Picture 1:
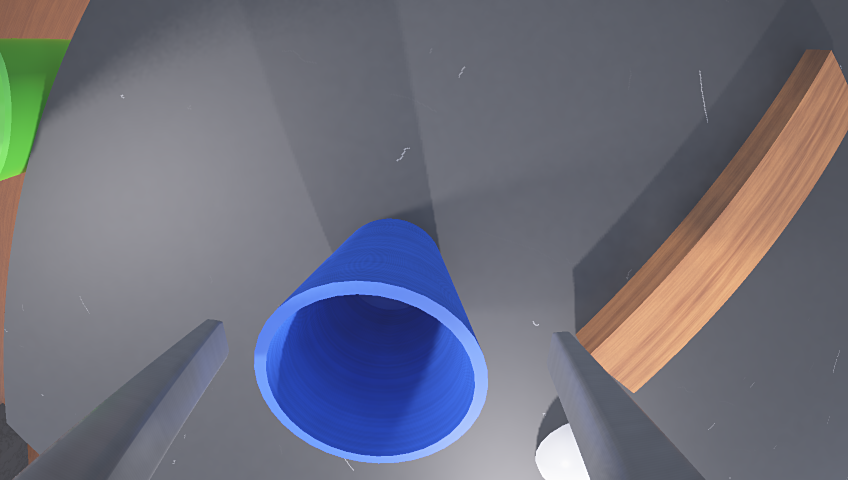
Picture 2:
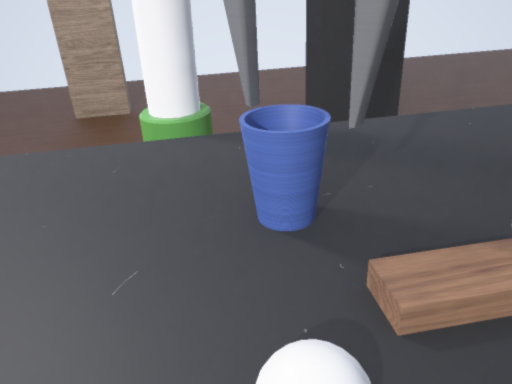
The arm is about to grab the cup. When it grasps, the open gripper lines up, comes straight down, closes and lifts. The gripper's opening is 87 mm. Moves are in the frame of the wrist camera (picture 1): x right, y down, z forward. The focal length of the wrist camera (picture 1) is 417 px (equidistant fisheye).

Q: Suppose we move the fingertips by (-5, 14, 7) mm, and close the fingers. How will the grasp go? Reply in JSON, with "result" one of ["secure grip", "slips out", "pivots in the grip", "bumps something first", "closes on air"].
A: {"result": "secure grip"}
